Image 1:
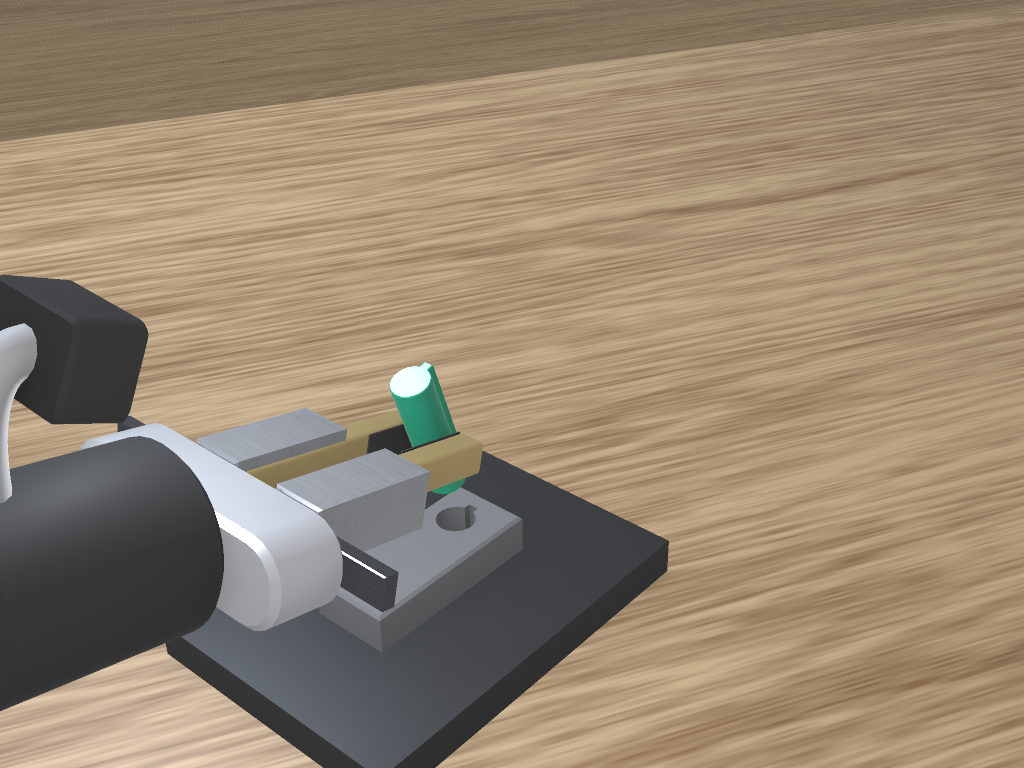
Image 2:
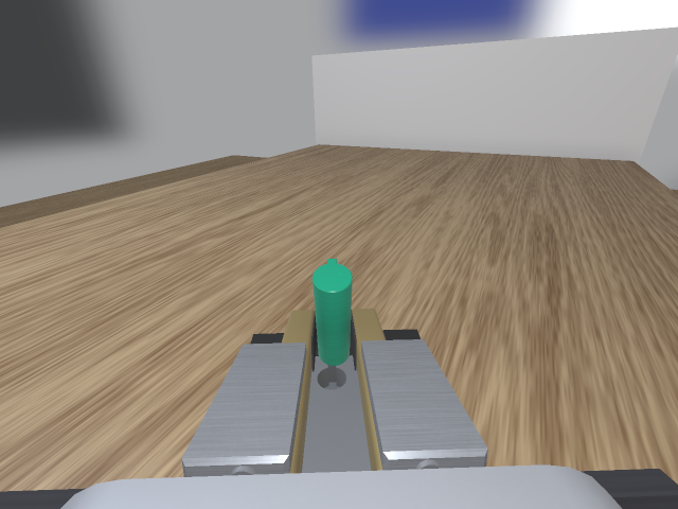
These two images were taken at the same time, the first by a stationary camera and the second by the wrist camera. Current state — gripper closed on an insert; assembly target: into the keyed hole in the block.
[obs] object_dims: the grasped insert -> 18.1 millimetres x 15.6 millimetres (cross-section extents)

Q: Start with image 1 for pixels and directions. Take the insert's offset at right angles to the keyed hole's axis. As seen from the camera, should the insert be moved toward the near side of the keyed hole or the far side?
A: far

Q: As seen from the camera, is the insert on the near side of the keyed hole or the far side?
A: near

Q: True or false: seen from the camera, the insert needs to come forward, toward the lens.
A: False

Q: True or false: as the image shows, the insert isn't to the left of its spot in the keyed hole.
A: False

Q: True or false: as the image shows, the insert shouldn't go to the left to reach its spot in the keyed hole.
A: True

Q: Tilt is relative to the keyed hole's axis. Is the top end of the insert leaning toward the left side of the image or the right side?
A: Left side

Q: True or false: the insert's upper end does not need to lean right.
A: false

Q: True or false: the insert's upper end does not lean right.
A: true

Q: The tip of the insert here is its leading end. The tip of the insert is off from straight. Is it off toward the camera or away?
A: away

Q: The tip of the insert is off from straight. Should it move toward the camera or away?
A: toward
